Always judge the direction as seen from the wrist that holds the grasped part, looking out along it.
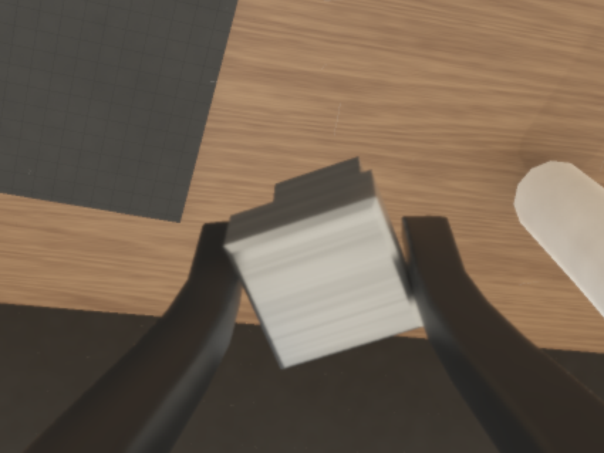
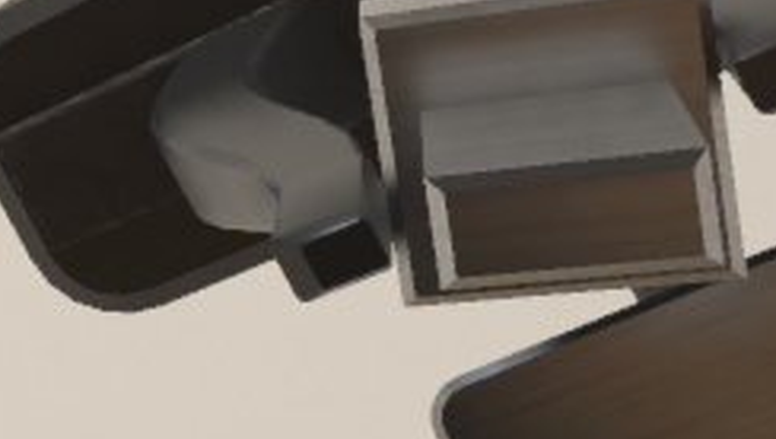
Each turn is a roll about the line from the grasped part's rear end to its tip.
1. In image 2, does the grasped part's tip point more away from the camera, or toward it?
Toward

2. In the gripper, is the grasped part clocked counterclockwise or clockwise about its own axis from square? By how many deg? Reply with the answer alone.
18 deg counterclockwise
